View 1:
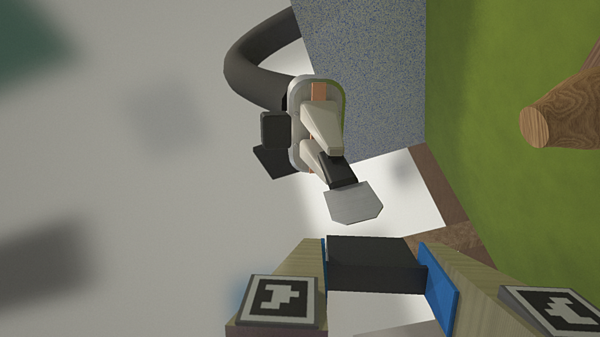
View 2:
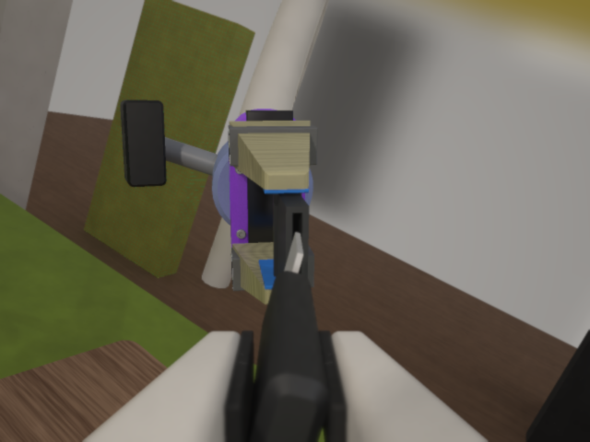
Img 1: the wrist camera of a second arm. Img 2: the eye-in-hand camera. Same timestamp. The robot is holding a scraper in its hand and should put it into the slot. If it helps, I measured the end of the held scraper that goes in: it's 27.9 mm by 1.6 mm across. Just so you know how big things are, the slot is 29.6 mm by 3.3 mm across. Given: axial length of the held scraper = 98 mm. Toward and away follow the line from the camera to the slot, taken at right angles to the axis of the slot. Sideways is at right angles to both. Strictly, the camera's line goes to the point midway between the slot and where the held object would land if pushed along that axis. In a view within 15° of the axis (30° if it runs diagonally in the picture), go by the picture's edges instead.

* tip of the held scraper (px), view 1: [361, 221]
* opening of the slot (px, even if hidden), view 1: [363, 244]
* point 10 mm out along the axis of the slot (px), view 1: [360, 234]
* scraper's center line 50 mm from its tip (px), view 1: [341, 179]
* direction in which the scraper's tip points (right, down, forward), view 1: [0.07, 0.38, -0.92]
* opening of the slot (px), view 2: [297, 252]
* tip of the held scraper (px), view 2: [286, 267]
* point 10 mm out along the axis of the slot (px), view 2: [301, 262]
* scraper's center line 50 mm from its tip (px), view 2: [286, 320]
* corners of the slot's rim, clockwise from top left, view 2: [293, 213], [302, 213], [300, 290], [292, 290]
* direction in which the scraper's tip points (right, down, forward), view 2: [0.00, -0.16, 0.99]
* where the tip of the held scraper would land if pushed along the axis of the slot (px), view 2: [281, 254]
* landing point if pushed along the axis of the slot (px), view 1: [365, 233]

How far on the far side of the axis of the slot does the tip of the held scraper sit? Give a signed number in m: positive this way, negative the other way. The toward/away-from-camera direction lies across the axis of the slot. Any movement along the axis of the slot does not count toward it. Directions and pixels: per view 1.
-0.0052

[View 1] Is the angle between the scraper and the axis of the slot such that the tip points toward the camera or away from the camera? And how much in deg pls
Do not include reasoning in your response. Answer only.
away, 10°

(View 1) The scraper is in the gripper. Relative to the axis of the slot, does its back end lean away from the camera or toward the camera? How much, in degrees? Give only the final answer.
toward, 10°

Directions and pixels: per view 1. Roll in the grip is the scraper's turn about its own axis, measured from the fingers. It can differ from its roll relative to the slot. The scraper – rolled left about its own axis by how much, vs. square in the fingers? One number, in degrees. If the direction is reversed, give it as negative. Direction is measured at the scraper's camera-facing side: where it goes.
+15

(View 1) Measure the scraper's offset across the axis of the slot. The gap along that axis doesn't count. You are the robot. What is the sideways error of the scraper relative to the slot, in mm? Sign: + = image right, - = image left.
+2.5 mm

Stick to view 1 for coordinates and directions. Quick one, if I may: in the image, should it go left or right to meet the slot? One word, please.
left

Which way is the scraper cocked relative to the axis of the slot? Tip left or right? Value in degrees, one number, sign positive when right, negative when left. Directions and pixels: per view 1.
+4

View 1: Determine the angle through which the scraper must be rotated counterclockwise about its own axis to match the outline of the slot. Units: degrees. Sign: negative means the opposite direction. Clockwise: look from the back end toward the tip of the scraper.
+15

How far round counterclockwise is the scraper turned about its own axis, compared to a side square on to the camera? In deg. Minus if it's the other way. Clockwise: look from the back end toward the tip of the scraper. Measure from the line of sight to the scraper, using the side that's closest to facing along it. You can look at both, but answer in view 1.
+12
